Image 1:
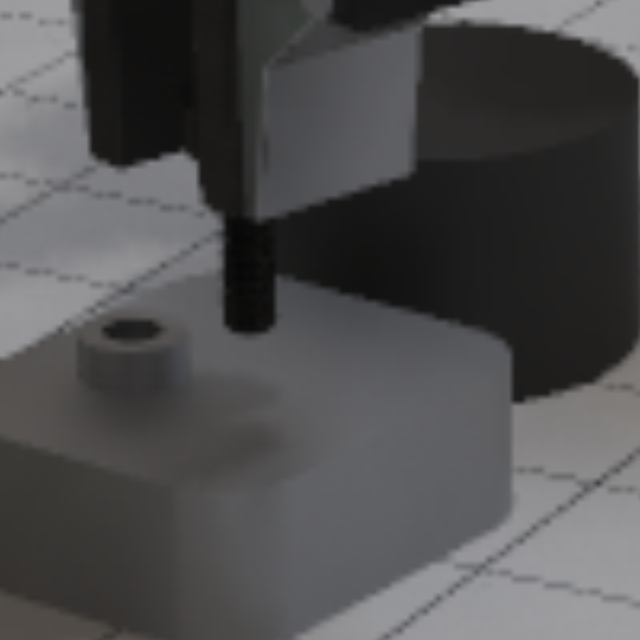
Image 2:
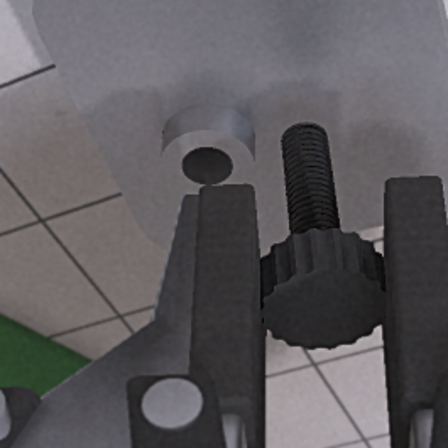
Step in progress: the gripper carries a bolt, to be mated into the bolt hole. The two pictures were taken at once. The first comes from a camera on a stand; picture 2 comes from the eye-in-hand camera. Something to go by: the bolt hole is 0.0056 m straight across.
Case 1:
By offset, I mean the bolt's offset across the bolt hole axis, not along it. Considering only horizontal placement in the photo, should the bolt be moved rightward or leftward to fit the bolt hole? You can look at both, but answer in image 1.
It should be moved leftward.

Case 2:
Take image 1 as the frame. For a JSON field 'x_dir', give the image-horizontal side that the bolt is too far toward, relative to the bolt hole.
right

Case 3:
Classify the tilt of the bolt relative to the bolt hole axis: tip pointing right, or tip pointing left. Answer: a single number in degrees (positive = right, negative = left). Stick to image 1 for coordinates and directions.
-1

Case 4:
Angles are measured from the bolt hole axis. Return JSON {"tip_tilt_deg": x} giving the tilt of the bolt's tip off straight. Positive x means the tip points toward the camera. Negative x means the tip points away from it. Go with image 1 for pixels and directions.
{"tip_tilt_deg": -4}

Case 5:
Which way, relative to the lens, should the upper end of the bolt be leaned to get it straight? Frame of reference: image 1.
Away from the lens

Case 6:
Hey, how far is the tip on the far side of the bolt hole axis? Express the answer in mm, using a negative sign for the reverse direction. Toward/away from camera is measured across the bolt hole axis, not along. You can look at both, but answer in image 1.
-5.3
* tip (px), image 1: (249, 324)
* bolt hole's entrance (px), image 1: (133, 330)
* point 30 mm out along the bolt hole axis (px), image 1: (120, 20)
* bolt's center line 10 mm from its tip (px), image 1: (247, 224)
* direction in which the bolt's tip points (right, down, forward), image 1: [-0.02, 0.89, 0.46]
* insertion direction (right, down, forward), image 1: [0.00, 0.92, 0.40]
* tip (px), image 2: (304, 138)
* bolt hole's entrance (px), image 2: (207, 166)
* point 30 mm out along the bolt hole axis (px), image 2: (195, 387)
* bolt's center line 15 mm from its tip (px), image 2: (317, 246)
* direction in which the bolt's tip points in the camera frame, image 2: [-0.02, -0.78, 0.63]
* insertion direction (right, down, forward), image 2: [0.05, -0.76, 0.65]
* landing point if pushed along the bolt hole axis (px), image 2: (303, 123)
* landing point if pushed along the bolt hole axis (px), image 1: (250, 347)

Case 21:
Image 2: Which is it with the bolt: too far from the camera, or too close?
Too close to the camera, 6.2 mm.
